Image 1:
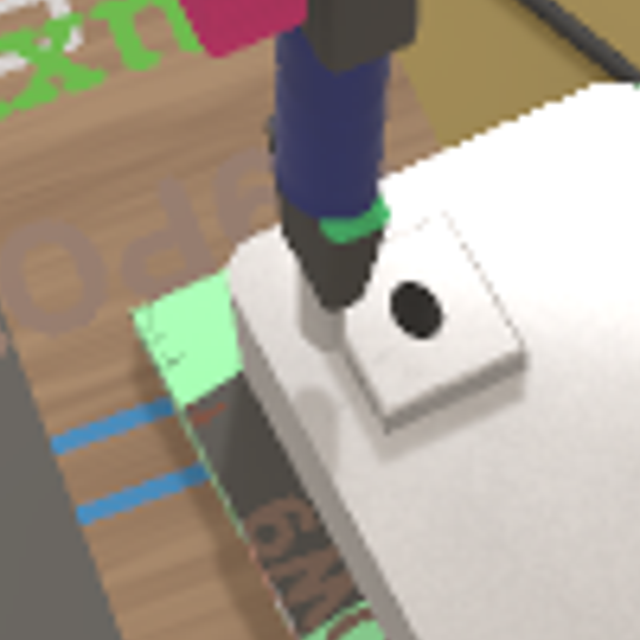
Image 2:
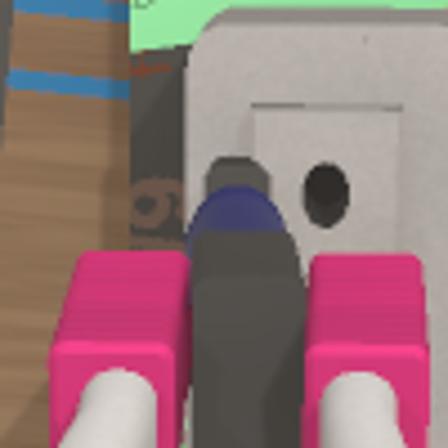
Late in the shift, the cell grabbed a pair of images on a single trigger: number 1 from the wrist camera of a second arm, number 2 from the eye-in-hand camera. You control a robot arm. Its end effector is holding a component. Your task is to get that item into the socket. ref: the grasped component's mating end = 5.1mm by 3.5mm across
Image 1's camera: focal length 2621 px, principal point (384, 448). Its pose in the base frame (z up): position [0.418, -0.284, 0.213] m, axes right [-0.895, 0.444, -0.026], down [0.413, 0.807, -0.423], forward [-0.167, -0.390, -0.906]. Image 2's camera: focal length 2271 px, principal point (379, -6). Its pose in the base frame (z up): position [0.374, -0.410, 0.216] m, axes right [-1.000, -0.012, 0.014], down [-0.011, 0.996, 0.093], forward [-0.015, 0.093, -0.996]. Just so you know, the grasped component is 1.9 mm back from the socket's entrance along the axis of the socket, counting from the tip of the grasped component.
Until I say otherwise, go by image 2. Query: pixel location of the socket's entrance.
(325, 195)

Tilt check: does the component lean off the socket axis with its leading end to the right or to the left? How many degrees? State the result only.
left, 4 degrees

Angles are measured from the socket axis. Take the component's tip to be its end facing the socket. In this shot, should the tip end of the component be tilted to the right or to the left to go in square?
It should be tilted to the right.

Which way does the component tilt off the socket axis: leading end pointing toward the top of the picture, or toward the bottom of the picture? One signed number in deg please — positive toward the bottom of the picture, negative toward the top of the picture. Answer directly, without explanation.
-1

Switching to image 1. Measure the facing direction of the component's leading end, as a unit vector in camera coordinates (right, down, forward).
[-0.04, 0.44, 0.90]

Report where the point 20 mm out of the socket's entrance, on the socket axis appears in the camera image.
(412, 184)

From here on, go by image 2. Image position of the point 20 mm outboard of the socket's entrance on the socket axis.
(323, 242)

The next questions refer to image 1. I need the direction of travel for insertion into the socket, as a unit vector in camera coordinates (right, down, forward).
[0.03, 0.42, 0.91]

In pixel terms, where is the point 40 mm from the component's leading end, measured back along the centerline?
(333, 41)

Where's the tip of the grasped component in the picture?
(320, 327)

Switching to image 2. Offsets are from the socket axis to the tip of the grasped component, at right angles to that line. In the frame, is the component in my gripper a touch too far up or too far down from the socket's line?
up

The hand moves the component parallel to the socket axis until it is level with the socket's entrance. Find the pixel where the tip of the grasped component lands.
(232, 180)

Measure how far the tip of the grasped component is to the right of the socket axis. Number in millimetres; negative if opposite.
-8.0

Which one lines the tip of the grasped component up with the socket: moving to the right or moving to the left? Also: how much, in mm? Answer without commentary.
right, 8.0 mm

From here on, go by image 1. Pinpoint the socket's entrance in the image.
(416, 310)

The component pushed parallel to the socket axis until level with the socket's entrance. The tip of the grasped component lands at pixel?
(321, 338)

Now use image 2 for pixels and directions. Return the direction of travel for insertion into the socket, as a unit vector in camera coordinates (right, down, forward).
[-0.01, -0.09, 1.00]

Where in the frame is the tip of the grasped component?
(231, 184)

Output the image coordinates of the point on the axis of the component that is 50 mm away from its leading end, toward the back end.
(245, 336)

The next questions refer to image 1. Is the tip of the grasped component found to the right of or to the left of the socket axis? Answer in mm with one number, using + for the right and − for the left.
-7.8

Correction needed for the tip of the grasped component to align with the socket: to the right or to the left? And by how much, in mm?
right, 7.8 mm
